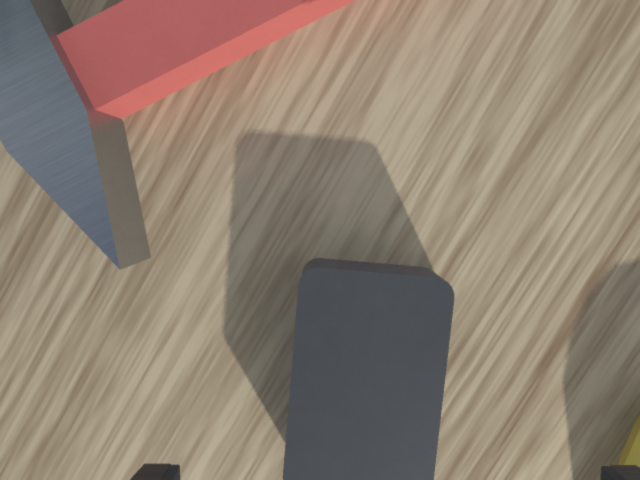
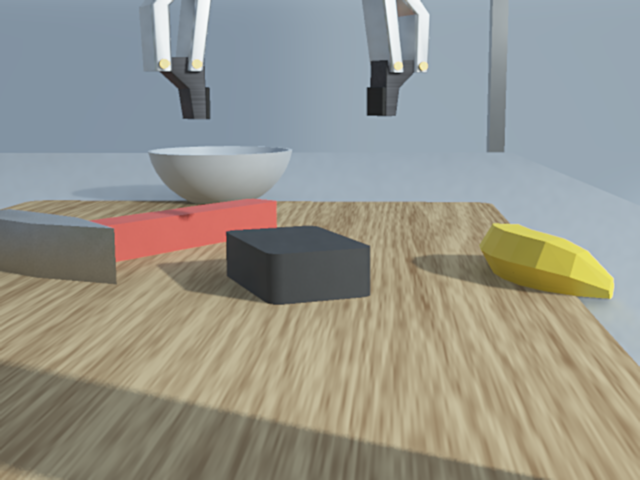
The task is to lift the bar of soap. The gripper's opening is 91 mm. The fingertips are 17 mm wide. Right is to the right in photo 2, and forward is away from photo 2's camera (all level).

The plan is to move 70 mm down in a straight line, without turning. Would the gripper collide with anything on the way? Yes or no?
No
